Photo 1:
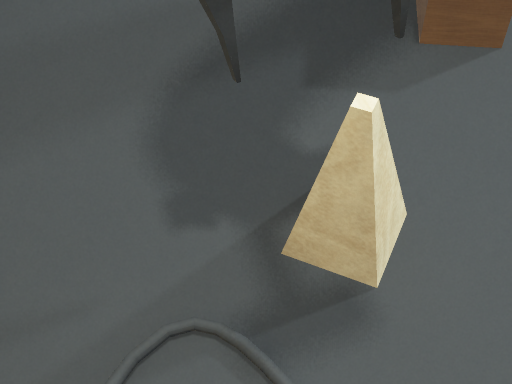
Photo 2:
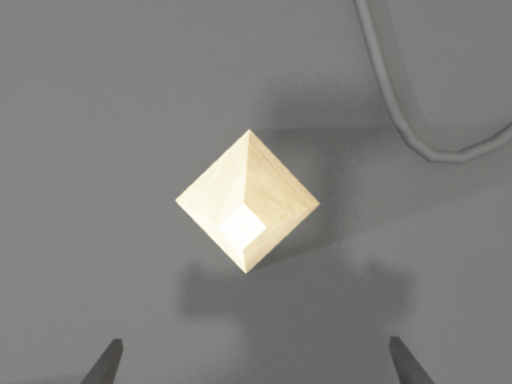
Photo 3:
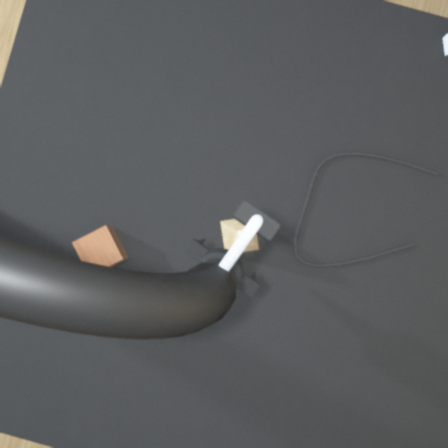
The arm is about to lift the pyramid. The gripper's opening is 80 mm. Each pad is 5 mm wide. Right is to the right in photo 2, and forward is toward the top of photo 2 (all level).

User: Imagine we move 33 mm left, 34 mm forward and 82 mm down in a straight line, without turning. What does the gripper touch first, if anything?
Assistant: The pyramid
